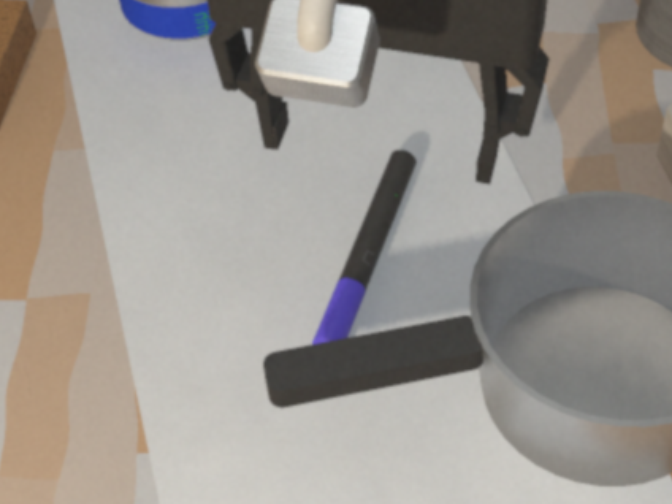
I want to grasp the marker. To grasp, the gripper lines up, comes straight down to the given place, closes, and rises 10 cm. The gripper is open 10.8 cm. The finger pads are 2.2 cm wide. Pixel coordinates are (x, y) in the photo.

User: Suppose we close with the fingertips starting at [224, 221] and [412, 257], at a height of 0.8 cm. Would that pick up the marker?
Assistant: Yes
